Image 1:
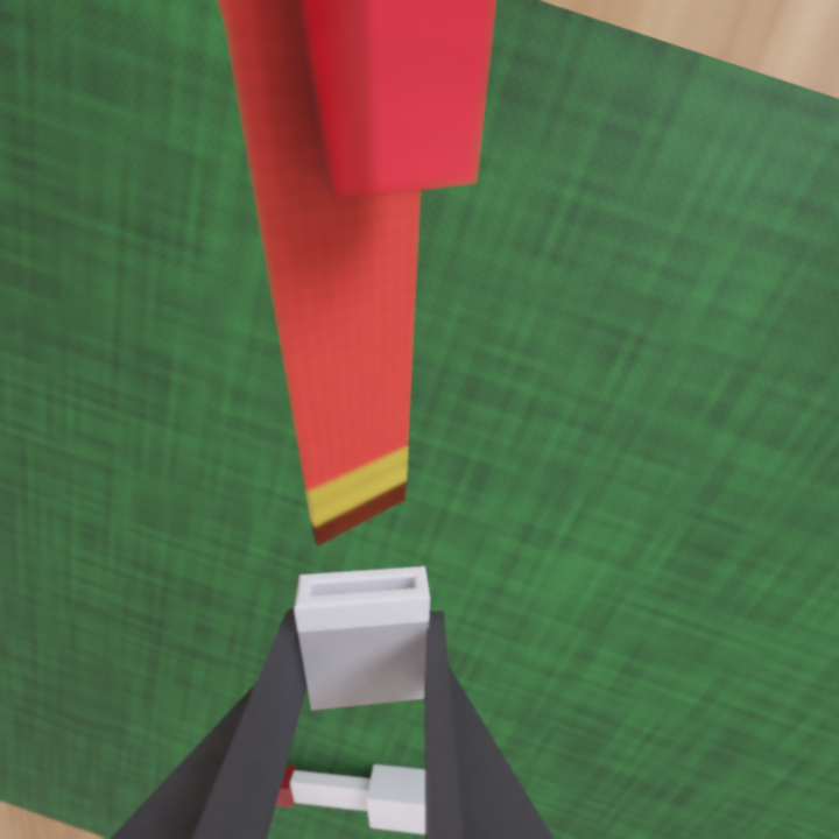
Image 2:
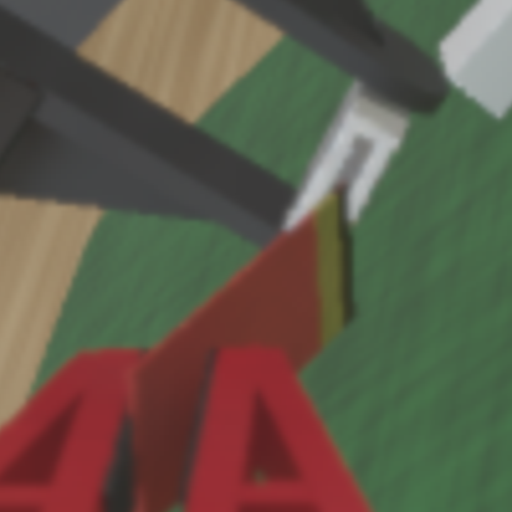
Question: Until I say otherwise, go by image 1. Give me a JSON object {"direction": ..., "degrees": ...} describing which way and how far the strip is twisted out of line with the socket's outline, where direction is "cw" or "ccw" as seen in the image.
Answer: {"direction": "ccw", "degrees": 30}
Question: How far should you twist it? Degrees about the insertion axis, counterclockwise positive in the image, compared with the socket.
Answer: -30
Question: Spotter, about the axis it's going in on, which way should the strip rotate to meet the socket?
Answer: Clockwise
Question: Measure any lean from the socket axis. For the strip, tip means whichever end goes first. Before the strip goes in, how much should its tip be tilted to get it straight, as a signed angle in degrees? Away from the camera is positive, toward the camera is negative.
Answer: -11°
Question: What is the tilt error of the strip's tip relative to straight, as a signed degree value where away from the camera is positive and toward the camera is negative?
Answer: +11°
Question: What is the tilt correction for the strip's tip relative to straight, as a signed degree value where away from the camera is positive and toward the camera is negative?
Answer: -11°
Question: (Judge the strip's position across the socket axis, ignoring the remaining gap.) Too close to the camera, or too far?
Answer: Too far.
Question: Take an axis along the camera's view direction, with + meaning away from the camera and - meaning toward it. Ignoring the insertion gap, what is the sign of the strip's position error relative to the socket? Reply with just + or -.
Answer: +
